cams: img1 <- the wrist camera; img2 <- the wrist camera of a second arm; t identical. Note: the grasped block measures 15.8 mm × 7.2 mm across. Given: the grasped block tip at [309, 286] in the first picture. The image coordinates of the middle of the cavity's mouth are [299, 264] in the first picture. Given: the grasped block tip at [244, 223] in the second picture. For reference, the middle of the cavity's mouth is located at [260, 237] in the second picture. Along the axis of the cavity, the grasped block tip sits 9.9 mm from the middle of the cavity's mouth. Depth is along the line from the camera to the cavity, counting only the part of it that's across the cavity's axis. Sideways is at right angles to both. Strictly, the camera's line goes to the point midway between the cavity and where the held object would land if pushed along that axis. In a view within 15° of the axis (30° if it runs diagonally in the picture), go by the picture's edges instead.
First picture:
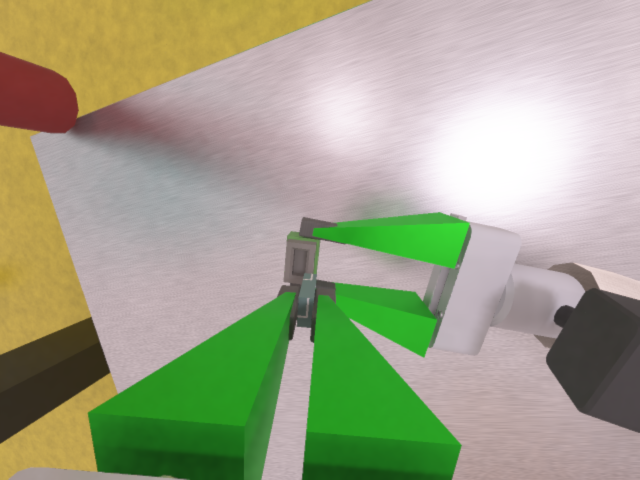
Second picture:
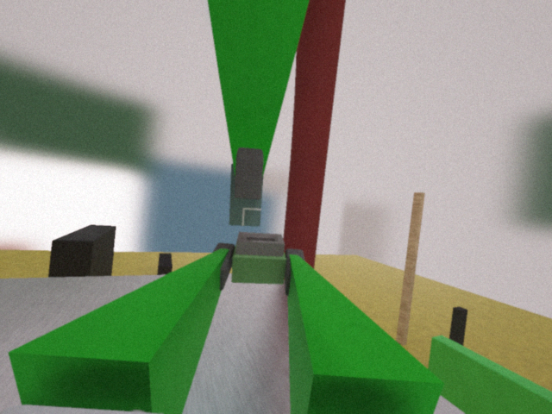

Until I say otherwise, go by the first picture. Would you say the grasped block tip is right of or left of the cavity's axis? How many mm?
10.5 mm right
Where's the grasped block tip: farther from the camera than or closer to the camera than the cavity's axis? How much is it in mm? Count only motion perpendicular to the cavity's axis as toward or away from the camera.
6.9 mm farther
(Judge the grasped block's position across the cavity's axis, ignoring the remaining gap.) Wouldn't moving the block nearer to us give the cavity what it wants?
Yes
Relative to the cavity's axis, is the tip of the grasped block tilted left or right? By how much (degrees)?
2.6° left
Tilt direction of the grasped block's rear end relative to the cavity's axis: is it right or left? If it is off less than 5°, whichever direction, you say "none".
none
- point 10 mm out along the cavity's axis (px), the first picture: [296, 269]
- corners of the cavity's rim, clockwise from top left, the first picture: [293, 250], [307, 251], [304, 277], [291, 276]
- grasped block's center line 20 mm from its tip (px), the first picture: [306, 302]
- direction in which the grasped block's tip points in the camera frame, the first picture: [0.02, -0.26, 0.97]
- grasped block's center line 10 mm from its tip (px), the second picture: [245, 205]
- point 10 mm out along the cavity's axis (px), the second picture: [261, 220]
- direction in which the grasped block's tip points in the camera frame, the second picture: [-0.08, 0.97, 0.24]
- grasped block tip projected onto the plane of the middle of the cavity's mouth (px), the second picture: [243, 241]
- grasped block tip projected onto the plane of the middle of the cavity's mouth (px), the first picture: [311, 279]
